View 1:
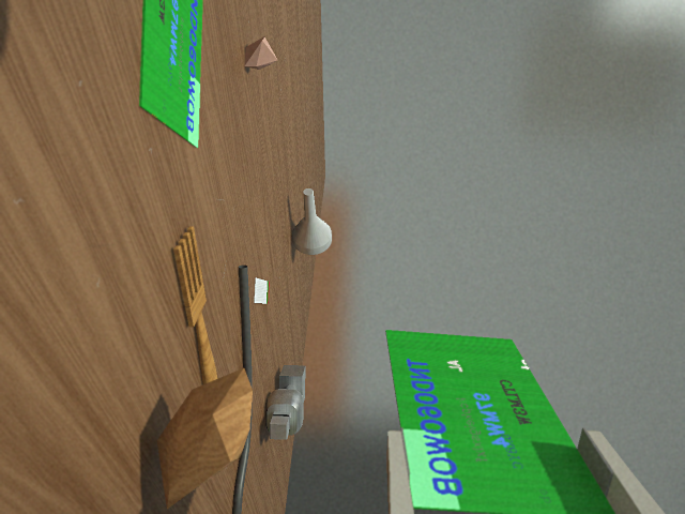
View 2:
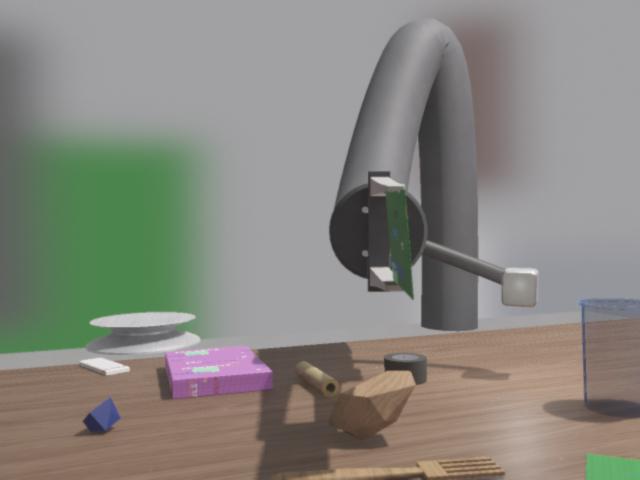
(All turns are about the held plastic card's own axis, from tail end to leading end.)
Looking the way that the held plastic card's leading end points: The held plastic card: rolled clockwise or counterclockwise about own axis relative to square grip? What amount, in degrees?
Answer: clockwise, 5 degrees
